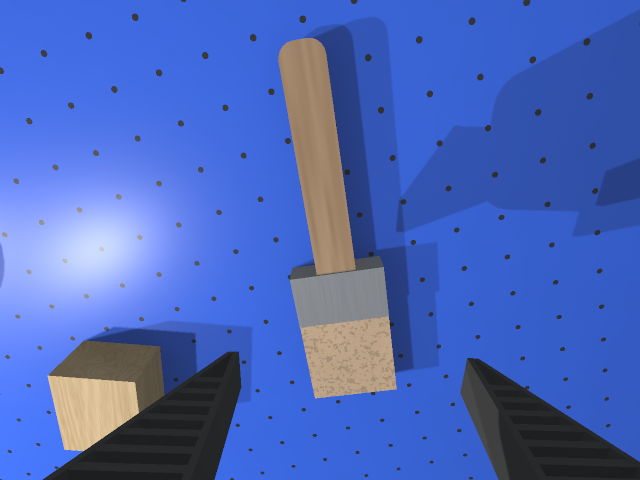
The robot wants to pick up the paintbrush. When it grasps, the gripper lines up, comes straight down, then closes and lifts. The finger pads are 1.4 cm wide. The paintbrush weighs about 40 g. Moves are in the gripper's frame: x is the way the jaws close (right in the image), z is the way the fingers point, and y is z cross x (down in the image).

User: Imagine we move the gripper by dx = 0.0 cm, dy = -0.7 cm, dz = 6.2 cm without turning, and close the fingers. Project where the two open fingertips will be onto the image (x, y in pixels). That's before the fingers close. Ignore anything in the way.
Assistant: (269, 267) and (419, 271)

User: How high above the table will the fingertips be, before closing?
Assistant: 0.8 cm

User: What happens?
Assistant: It's held firmly, and lifts cleanly.

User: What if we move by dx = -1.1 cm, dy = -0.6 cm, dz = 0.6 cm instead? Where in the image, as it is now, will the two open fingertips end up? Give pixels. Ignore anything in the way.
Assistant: (210, 339) and (425, 345)

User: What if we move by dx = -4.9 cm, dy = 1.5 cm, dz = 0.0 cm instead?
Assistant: (94, 402) and (307, 409)

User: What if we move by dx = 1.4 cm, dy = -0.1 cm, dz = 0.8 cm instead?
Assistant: (288, 351) and (498, 357)

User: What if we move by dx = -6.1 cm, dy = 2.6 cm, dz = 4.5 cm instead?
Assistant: (133, 344) and (286, 348)

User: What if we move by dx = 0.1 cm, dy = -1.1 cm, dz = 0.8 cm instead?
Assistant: (245, 324) and (461, 330)

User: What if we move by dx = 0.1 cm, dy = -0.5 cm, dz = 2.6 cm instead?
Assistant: (257, 310) and (443, 315)

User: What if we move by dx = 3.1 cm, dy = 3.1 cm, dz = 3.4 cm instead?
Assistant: (333, 374) and (495, 379)
